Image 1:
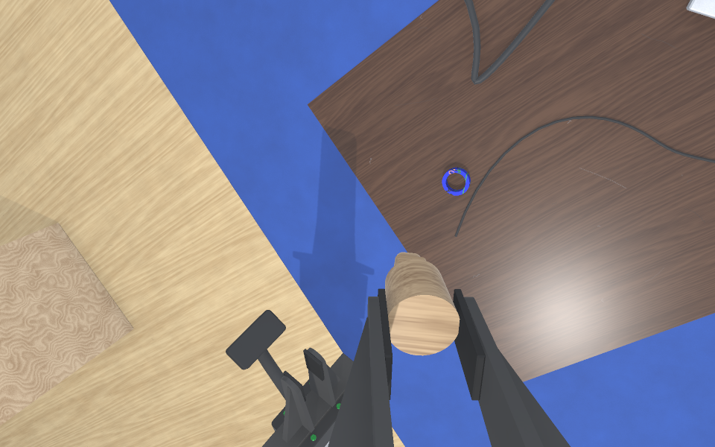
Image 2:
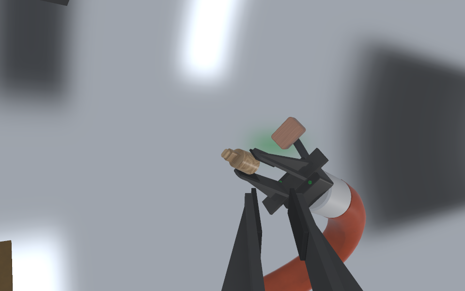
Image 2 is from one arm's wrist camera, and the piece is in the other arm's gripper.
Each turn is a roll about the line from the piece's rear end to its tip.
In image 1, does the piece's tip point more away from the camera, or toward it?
away

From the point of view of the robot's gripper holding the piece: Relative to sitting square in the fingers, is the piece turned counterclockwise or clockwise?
clockwise

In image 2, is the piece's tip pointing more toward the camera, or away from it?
toward
